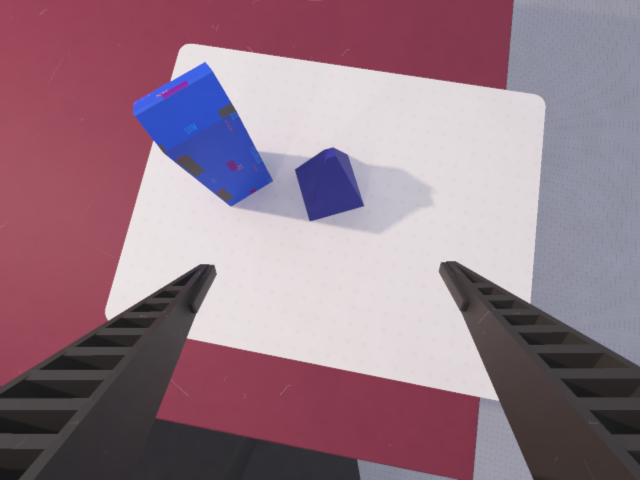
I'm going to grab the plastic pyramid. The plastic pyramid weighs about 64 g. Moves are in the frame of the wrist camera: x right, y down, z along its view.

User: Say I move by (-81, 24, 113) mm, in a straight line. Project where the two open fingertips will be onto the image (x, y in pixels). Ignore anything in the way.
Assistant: (163, 285) and (272, 283)

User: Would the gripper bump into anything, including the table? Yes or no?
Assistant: No
